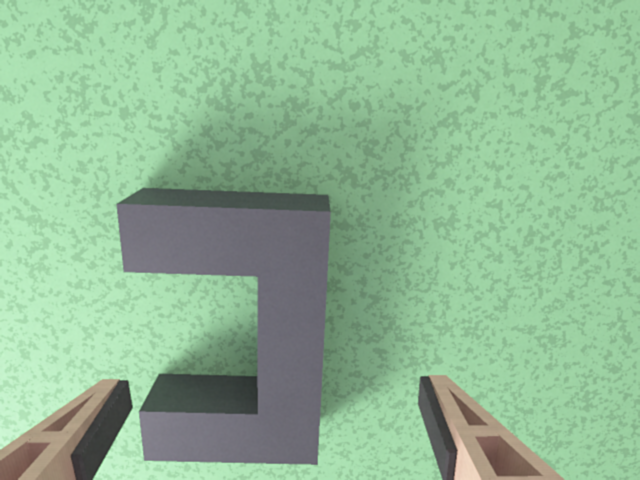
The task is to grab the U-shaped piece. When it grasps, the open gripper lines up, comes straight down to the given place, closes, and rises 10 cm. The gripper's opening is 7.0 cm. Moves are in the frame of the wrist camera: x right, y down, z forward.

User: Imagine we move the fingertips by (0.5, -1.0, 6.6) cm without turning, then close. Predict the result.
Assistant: The fingers miss it, and close on air.

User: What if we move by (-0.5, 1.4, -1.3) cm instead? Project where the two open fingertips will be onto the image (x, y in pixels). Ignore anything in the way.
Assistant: (85, 475) and (409, 471)
